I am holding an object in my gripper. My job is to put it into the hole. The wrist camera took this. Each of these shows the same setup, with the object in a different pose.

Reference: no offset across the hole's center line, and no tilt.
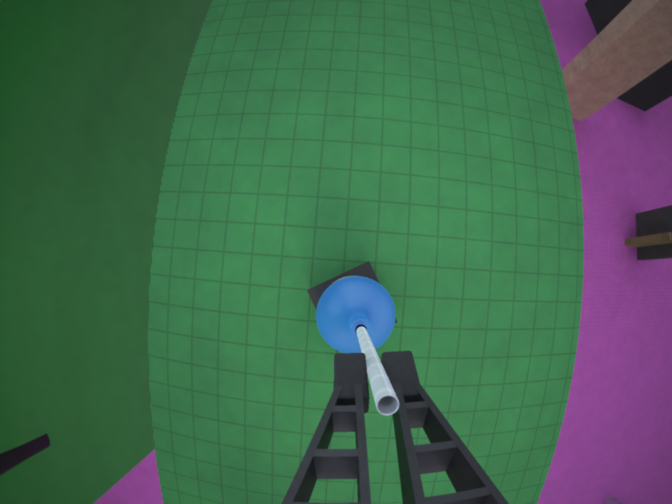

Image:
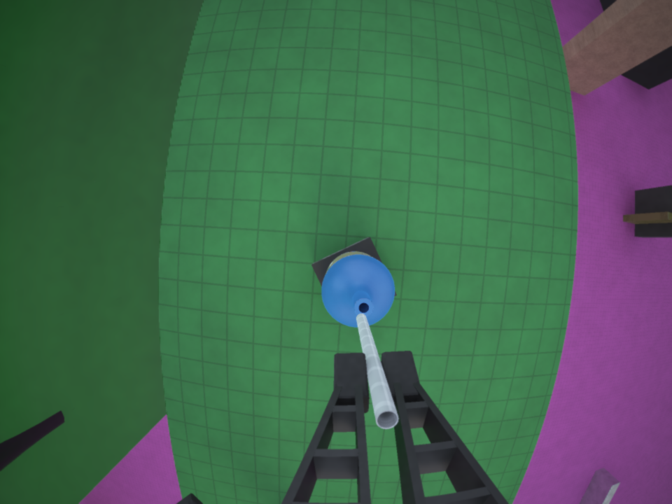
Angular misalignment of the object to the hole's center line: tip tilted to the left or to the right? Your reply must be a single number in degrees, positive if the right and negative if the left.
0.0
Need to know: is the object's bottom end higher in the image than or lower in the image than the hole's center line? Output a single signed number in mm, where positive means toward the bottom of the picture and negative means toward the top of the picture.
0
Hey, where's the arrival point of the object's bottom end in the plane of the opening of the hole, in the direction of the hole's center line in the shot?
(358, 308)
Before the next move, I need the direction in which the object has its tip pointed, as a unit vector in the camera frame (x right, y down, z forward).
[0.01, -0.04, 1.00]

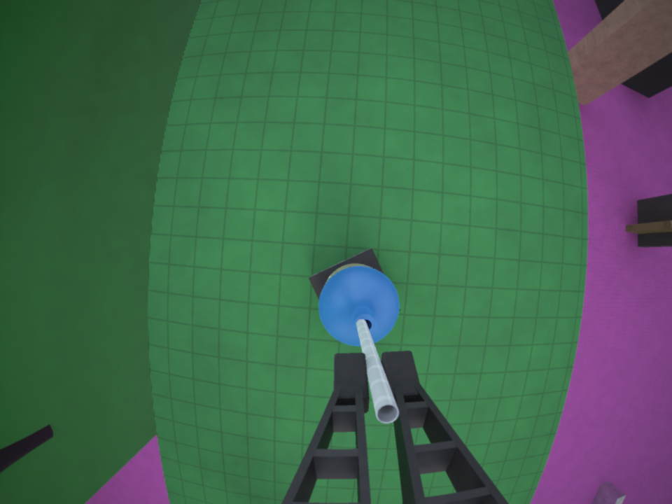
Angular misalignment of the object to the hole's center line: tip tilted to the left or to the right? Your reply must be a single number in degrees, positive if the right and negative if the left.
0.0
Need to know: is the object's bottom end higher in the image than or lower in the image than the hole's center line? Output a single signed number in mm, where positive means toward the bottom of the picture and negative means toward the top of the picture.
-1
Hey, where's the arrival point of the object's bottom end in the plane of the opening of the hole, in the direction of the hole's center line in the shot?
(361, 323)
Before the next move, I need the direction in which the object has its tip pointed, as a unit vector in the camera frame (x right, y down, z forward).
[0.02, 0.01, 1.00]

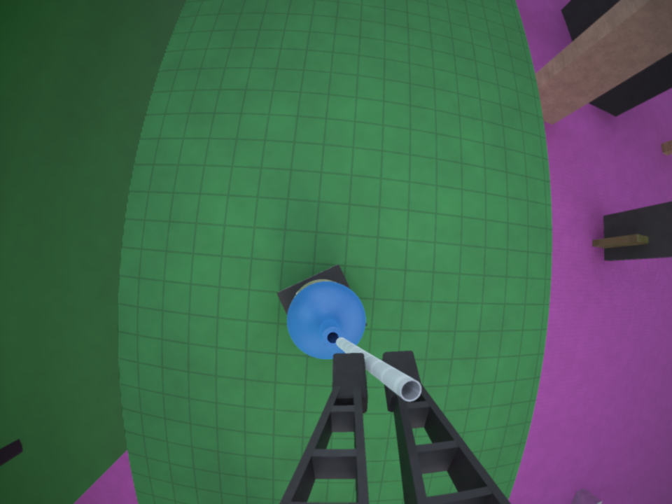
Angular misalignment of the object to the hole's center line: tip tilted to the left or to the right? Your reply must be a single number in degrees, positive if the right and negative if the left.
-3.4
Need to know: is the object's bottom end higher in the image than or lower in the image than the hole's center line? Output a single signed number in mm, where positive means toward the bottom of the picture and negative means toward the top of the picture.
1
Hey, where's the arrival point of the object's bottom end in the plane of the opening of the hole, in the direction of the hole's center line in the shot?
(339, 339)
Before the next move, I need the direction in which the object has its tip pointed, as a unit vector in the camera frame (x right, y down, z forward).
[-0.14, 0.16, 0.98]

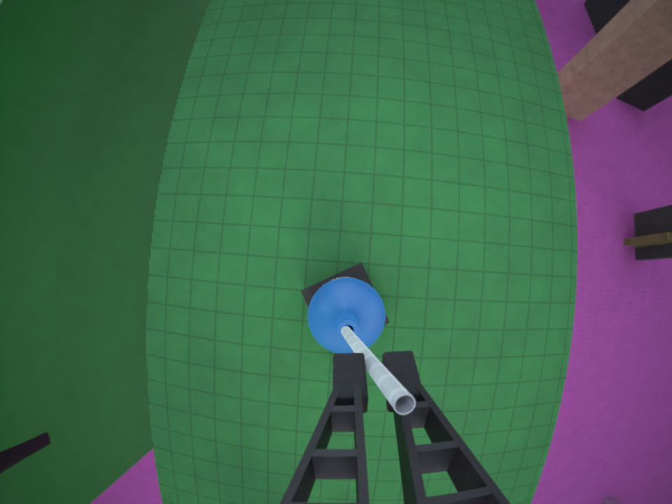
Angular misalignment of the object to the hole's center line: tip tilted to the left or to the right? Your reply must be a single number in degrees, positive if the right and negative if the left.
-7.0
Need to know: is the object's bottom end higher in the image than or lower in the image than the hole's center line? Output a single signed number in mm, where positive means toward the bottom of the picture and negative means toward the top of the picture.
-2
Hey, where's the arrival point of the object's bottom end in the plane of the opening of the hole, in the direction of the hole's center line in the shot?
(345, 327)
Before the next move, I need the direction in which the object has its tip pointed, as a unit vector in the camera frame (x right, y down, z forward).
[-0.11, 0.06, 0.99]

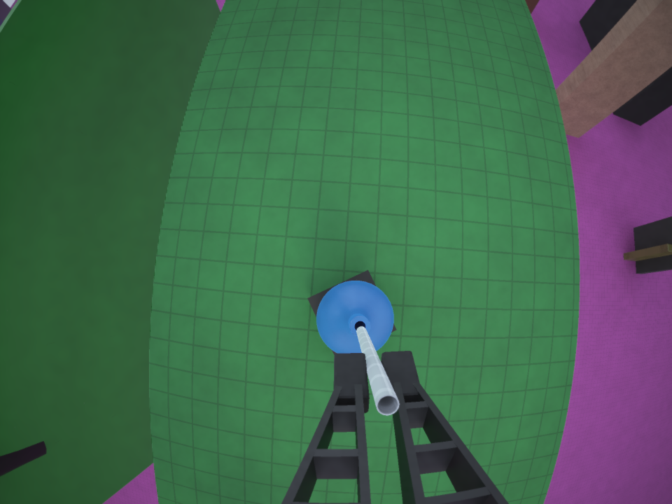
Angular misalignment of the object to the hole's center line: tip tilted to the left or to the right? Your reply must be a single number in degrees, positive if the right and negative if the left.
0.0
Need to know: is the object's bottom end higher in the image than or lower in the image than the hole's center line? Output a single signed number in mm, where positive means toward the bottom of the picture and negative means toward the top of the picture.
2
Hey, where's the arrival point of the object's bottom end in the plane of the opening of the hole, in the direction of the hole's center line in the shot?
(360, 329)
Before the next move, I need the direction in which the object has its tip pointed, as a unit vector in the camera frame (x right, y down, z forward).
[0.02, 0.07, 1.00]
